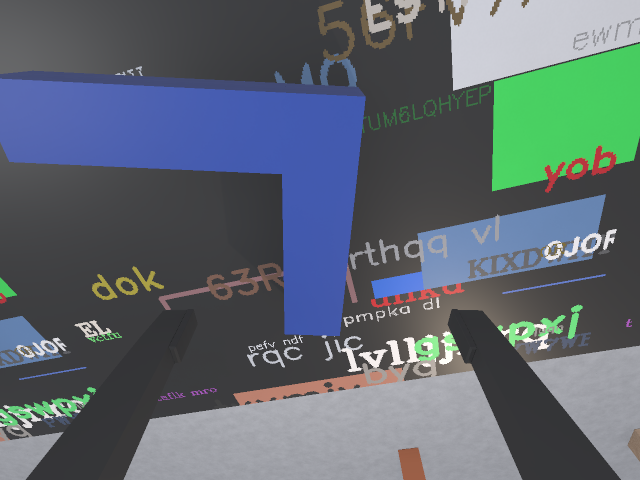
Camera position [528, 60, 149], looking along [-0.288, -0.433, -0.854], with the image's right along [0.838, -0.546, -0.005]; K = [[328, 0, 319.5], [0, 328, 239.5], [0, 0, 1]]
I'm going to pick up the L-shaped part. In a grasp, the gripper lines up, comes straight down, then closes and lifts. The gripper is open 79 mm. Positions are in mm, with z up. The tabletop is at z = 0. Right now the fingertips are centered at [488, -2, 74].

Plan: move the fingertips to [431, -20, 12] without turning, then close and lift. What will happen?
A finger hits the L-shaped part on the way in.
